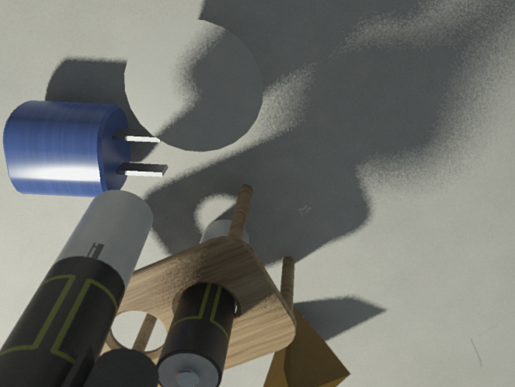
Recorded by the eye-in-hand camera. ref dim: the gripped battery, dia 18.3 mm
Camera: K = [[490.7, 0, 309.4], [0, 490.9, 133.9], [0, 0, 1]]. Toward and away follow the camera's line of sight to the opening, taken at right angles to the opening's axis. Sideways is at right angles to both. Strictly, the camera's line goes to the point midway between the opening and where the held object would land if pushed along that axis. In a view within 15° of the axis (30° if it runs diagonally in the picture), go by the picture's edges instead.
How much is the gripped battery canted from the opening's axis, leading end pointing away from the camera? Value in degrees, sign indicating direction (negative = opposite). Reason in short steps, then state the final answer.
Leading end at (121, 215)
50 mm back along its center line: (45, 366)
If it were straight, that would be at (31, 349)
The difference has a component of 12.0 px farther from the camera
At about 3.64 px/mm, that's 12.0 / 3.64 = 3.3 mm
Its tail end leans asin(3.3 / 50) = 4° that way, so its leading end points closer to the camera
Final answer: -4

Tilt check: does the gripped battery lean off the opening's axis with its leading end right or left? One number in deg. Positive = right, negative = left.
-4

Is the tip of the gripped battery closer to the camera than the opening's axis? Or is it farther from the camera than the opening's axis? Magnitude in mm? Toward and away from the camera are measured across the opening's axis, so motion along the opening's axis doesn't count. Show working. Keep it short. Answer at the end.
Leading end at (121, 215), opening at (137, 336)
Gap along the axis ≈ 1.0 mm
Pushed straight in, it lands at (122, 213)
Its miss has a component of 107.4 px closer to the camera
Scale that way ≈ 2.57 px/mm
Offset = 107.4 / 2.57 = 41.8 mm
Final answer: 41.8 mm closer
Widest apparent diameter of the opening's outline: 58 px
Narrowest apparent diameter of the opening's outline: 43 px
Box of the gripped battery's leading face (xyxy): [89, 189, 153, 239]
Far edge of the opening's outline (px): (126, 355)
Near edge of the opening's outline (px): (147, 316)
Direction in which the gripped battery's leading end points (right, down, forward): [-0.03, -0.46, 0.89]
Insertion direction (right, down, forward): [0.00, -0.38, 0.93]
